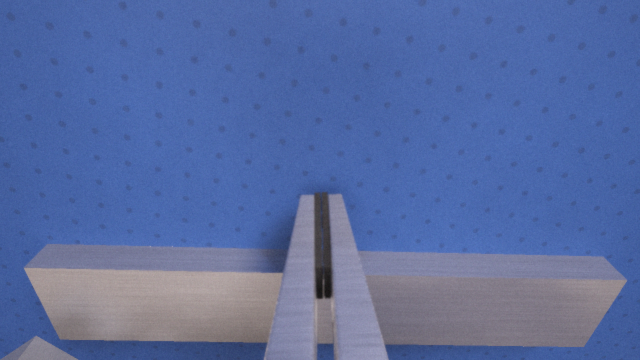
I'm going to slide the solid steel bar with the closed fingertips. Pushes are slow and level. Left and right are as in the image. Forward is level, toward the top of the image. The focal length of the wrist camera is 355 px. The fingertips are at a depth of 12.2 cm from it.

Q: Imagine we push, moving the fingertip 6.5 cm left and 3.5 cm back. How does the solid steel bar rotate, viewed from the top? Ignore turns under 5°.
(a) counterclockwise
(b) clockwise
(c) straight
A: a

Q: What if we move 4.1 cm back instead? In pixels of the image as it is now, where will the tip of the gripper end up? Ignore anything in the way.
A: [321, 293]
